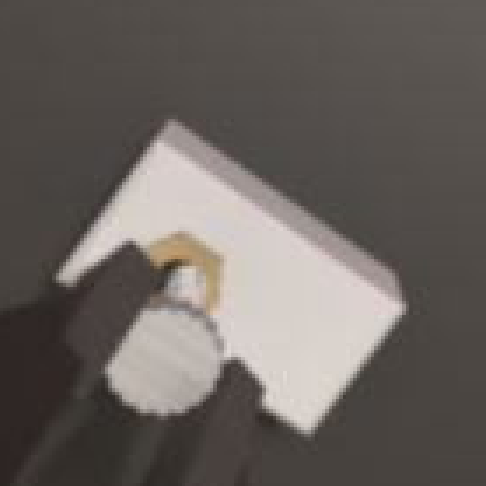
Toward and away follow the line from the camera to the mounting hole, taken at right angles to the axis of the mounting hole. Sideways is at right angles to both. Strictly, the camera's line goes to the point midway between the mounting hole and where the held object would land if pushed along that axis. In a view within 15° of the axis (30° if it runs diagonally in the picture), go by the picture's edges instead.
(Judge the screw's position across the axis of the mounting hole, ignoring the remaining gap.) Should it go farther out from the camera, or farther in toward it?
Farther out from the camera, 1.8 mm.

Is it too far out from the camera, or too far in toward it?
Too far in toward the camera, 1.8 mm.

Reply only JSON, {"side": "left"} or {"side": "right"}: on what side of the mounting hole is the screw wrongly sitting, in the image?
{"side": "right"}

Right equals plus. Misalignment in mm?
1.6 mm

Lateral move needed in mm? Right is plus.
-1.6 mm
